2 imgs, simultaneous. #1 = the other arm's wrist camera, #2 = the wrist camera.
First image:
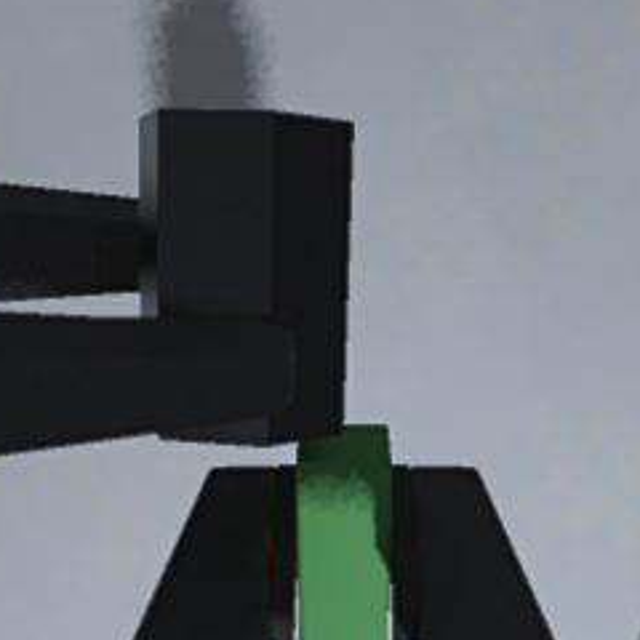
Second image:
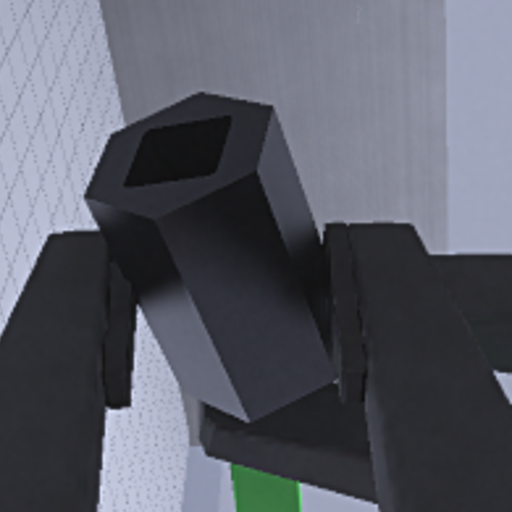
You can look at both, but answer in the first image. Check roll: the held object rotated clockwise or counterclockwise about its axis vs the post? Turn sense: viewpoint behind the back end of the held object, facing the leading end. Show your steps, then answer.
Across its leading end, its midline runs from [146, 422] to [337, 435]
Matched to the post, that would run from [141, 425] to [339, 431]
So it's rolled about 11° clockwise
=> Clockwise
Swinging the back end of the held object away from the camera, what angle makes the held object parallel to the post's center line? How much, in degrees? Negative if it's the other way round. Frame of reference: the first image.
-13
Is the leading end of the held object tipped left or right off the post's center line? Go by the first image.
Left
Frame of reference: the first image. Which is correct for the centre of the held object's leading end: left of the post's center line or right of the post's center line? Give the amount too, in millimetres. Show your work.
Leading end at [240, 428], post at [343, 442]
Gap along the axis ≈ 2.3 mm
Pushed straight on, it lands at [241, 449]
Its miss has a component of 102.2 px left
Scale that way ≈ 9.88 px/mm
Offset = 102.2 / 9.88 = 10.3 mm
=> Left, 10.3 mm
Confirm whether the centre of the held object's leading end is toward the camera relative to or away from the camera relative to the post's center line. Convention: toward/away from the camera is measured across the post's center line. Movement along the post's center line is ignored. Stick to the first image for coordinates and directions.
Toward
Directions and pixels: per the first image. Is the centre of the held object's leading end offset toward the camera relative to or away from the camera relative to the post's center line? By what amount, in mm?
Toward, 1.1 mm
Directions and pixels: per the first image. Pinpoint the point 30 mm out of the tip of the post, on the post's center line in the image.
[343, 139]
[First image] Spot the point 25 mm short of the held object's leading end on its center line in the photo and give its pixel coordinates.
[244, 169]
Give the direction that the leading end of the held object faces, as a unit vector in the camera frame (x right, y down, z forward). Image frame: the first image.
[-0.03, 0.98, 0.21]
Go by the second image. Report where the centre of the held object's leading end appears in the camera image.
[265, 353]
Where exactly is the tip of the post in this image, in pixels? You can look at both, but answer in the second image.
[250, 306]
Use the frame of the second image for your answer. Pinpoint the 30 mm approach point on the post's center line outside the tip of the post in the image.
[231, 103]
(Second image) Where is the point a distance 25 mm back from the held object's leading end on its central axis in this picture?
[193, 186]
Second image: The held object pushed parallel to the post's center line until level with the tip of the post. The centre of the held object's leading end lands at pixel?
[266, 366]
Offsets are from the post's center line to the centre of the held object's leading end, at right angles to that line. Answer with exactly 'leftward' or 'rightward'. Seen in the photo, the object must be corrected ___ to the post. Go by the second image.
leftward
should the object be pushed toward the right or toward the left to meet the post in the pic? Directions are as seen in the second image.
toward the left
